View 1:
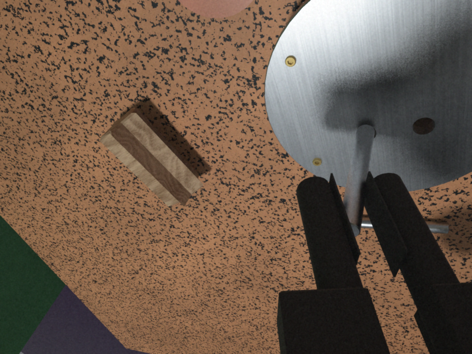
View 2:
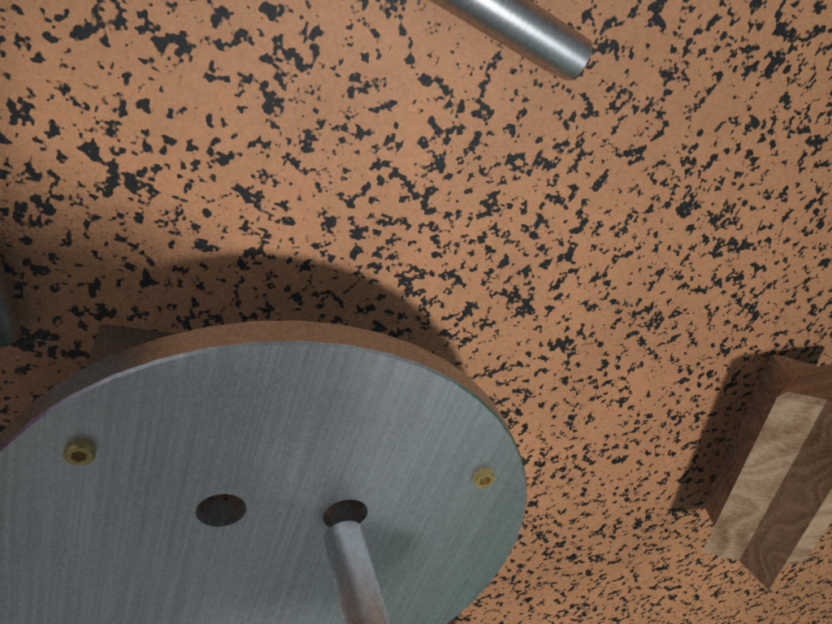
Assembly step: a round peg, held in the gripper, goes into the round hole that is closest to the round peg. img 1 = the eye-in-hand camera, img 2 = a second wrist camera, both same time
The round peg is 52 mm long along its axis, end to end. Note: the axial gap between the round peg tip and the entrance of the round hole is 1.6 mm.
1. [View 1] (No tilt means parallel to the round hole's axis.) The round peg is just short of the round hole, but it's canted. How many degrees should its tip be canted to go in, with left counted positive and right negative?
+6°

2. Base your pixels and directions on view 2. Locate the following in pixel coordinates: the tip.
[342, 531]

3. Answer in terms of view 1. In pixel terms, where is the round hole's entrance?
[366, 133]

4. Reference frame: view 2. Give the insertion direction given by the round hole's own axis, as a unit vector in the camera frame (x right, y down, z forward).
[-0.23, -0.55, 0.80]

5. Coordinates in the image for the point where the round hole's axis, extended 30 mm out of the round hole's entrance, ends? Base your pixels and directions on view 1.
[367, 183]

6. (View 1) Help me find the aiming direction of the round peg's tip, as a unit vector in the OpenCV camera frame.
[0.35, -0.66, 0.67]

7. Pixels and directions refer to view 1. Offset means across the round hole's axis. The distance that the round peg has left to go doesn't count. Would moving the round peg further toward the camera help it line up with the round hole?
No

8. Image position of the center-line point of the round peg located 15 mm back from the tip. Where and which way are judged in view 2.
[364, 614]

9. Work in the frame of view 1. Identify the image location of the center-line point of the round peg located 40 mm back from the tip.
[353, 201]

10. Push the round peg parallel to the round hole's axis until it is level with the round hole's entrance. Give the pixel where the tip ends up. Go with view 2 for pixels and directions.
[341, 524]

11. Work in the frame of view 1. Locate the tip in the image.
[365, 131]

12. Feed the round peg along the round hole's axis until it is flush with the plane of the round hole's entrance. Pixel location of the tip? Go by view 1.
[365, 128]

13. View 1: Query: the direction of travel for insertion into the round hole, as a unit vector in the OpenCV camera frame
[0.25, -0.67, 0.70]

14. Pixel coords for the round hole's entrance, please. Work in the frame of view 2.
[345, 514]
